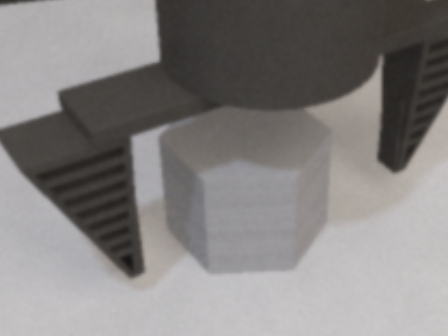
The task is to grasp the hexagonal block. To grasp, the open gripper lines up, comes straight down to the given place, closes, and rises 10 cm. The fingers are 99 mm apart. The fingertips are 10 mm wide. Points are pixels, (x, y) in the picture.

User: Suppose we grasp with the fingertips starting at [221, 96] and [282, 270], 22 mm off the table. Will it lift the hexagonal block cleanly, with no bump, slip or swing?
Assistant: Yes
